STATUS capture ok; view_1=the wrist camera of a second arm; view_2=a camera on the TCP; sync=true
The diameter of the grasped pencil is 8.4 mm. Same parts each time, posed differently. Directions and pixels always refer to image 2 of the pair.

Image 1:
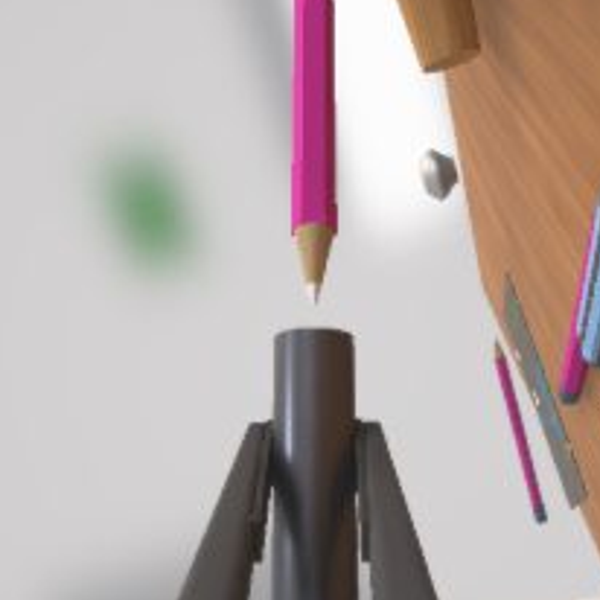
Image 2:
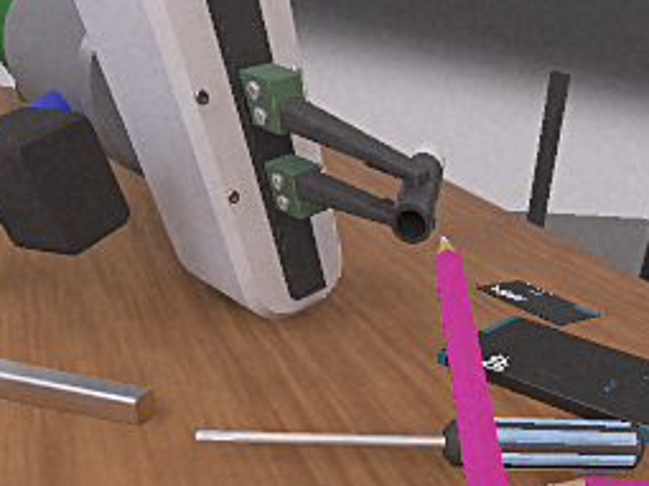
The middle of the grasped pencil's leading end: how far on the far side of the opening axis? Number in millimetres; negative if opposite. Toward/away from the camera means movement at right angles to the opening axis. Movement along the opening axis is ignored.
-3.5

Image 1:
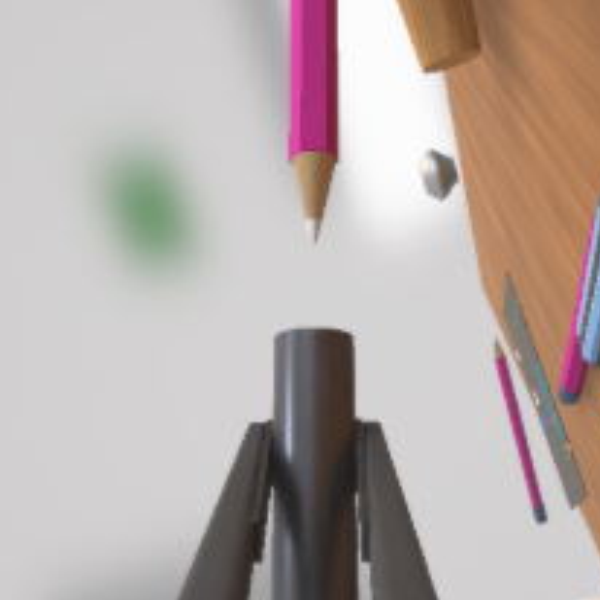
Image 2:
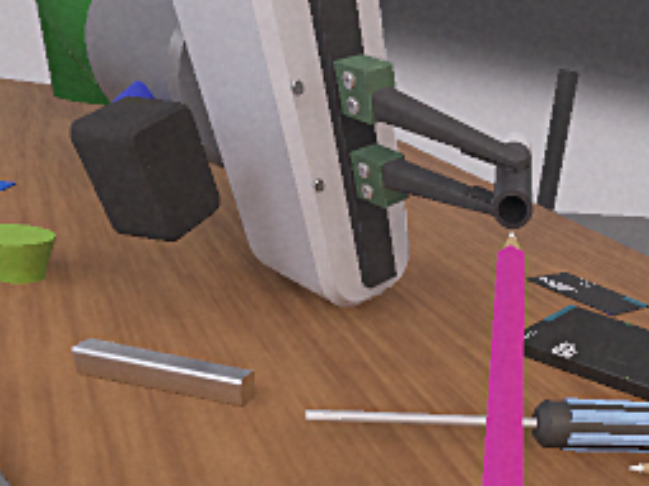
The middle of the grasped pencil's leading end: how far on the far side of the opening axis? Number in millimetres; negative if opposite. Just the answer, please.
0.1
